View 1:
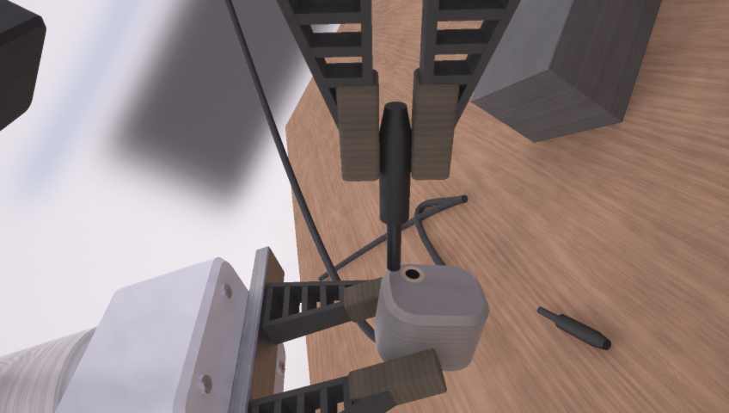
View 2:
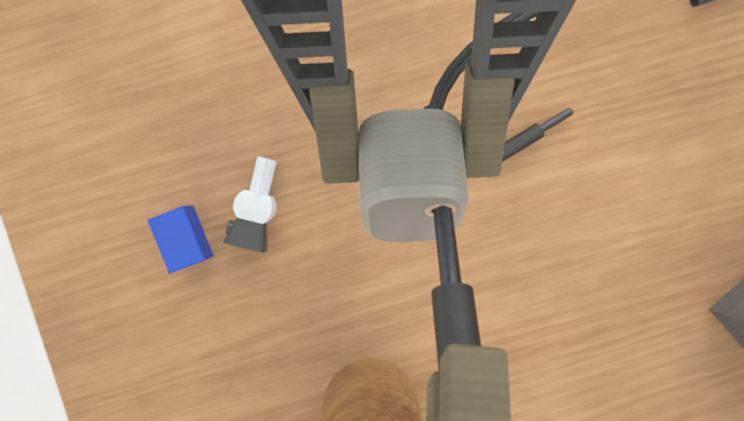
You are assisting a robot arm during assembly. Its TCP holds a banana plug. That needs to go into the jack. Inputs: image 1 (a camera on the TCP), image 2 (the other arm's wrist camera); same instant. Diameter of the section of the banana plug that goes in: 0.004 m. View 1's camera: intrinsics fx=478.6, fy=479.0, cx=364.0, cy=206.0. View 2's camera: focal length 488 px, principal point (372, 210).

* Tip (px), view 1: (393, 268)
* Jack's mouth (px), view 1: (412, 274)
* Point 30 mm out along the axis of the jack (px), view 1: (431, 186)
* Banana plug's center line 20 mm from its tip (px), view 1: (394, 210)
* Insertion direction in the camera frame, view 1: [-0.11, 0.82, 0.56]
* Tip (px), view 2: (442, 208)
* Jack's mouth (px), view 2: (440, 210)
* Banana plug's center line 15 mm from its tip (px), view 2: (450, 276)
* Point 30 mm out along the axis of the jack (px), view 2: (453, 352)
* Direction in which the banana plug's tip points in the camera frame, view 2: [-0.02, -0.85, 0.53]
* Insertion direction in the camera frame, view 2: [-0.02, -0.91, 0.41]
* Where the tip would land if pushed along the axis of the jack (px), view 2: (441, 199)
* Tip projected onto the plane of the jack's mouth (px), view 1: (392, 274)
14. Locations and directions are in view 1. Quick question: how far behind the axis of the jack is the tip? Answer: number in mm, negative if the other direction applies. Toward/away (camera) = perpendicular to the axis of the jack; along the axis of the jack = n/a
-1.9
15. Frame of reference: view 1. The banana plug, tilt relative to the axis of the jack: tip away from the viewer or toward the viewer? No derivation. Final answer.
Away
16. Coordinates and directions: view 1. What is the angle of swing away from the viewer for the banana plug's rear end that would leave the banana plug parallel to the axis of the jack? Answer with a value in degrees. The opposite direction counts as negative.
+2
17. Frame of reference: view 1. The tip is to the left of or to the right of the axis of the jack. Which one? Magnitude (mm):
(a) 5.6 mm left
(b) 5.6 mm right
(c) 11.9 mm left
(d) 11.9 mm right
a
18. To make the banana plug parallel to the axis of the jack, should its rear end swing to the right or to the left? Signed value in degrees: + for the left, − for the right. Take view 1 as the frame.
-7
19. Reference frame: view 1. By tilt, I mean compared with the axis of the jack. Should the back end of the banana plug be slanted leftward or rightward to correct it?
It should be slanted rightward.
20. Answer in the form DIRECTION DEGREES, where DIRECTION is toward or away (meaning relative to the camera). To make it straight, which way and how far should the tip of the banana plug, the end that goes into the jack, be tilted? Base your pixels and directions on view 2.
toward 8
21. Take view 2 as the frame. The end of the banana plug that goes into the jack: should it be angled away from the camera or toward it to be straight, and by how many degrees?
Toward the camera, 8°
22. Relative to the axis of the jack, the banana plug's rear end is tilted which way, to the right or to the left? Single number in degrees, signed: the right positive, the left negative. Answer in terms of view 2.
+1
